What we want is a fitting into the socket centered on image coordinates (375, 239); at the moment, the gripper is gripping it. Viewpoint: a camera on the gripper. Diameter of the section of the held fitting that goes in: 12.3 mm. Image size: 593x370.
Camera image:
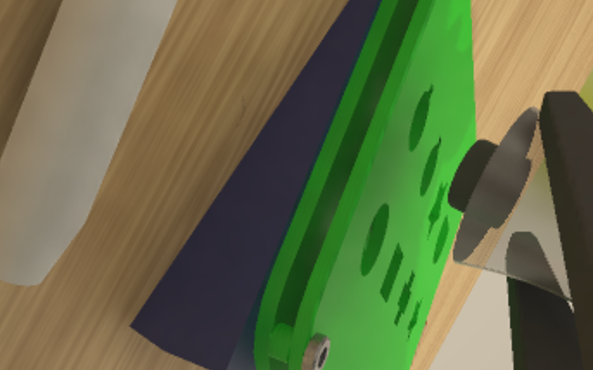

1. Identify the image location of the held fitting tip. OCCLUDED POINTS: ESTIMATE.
(465, 171)

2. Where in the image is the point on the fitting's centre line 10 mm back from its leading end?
(521, 198)

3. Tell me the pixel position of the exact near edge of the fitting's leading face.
(458, 167)

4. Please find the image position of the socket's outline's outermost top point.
(386, 202)

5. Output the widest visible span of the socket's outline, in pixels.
77 px

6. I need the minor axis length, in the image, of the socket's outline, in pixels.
17 px

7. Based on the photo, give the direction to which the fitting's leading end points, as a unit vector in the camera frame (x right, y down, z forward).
[-0.81, -0.43, 0.40]

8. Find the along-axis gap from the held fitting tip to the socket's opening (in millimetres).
10 mm

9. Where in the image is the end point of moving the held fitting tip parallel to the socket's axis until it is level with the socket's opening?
(405, 155)

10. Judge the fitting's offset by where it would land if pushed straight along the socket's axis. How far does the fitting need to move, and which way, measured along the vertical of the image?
15 mm toward the bottom

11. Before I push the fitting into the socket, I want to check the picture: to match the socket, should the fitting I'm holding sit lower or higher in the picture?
lower

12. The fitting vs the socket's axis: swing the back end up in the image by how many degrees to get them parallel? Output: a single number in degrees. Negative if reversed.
+10

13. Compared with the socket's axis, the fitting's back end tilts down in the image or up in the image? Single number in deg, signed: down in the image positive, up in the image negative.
+10

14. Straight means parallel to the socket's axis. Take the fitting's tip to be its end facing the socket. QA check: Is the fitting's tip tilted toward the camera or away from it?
The tip is tilted 5° away from the camera.

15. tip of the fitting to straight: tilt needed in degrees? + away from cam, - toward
-5°

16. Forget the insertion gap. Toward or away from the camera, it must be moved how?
Toward the camera

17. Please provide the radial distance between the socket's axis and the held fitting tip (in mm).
15 mm
